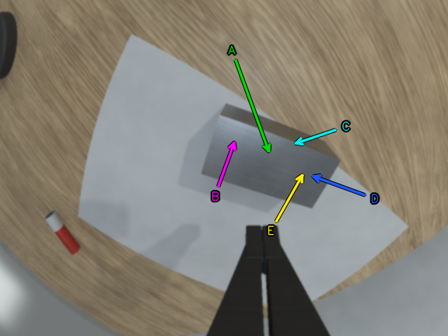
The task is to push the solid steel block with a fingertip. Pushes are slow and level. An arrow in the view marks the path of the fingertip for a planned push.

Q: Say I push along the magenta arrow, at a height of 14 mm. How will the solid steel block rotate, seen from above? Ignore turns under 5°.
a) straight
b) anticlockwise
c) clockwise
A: c
